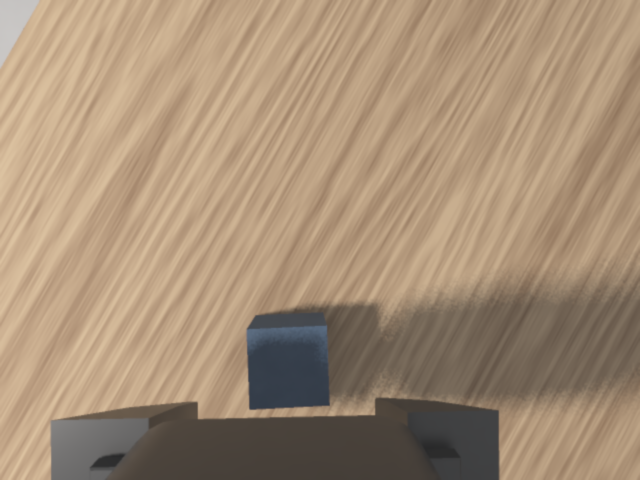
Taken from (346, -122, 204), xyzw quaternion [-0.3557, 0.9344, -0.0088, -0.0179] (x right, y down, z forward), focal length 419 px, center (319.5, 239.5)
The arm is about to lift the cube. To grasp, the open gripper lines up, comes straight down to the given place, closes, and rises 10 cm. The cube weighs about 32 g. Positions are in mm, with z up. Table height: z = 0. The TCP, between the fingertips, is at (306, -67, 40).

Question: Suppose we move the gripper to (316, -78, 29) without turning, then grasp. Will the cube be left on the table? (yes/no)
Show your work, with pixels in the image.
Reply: Open fingertips: (203, 368) and (368, 365)
Their height above the table: 29 mm
Way in: clear.
The fingers overlap it by 4 mm from their tips.
Width at the pads: 32 mm
Once gripped, the pads press on it head-on.
Weight: about 32 g
Center of mass: (289, 356), 1 mm horizontally from the middle of where it's gripped
The pads can hold that.
Answer: no
